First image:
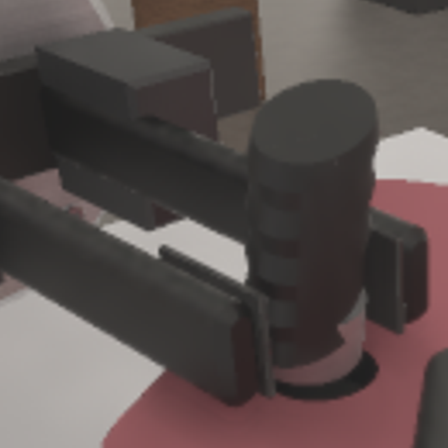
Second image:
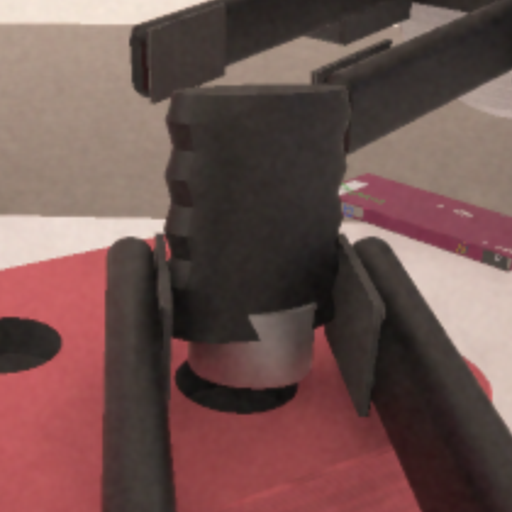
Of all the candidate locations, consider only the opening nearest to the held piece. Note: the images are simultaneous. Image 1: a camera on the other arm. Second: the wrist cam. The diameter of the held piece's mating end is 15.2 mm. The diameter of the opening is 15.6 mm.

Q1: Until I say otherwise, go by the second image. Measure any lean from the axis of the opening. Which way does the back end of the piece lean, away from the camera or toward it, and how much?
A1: Away from the camera, 10 degrees.
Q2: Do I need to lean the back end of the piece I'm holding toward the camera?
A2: Yes.
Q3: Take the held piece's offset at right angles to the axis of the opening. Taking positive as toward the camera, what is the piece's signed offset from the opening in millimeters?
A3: +1.3 mm
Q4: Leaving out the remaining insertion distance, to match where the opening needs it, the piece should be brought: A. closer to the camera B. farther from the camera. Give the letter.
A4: B
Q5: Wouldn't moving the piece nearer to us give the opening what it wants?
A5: No
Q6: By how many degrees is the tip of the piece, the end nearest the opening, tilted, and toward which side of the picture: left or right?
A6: 2° to the right
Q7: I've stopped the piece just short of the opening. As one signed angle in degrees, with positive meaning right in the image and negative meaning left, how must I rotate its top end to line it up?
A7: 2°
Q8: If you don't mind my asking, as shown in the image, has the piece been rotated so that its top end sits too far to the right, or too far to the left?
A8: Its top end sits 2° too far to the left.
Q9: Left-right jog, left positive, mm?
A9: 1.5 mm
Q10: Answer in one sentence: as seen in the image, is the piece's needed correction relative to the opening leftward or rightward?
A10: Its needed correction is leftward.
